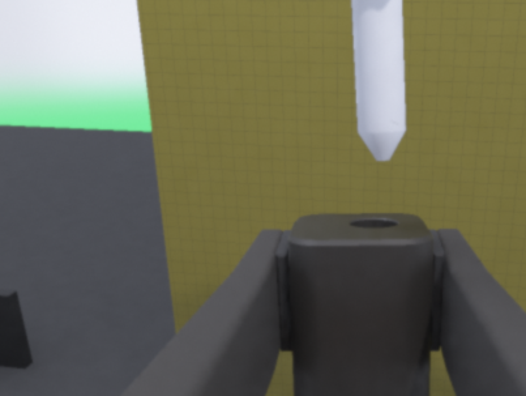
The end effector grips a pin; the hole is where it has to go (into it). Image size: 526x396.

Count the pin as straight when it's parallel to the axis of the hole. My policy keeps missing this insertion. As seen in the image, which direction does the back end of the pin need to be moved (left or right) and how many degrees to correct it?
Right, 2.4 degrees

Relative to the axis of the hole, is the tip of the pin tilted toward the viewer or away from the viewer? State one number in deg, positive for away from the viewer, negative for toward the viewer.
-0.4

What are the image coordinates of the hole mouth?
(373, 222)

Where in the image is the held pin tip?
(382, 159)

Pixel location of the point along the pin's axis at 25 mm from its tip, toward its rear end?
(377, 28)

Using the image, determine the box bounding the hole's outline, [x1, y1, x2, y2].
[349, 218, 397, 227]

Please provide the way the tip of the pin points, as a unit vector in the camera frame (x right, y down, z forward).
[0.05, 0.97, 0.24]

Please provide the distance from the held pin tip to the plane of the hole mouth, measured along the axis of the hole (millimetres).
13.0 mm

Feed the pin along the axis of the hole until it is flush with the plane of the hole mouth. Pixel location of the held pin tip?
(382, 223)

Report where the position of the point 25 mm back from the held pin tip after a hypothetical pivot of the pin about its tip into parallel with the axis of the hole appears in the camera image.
(383, 28)

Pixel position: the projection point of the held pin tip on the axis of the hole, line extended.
(373, 159)
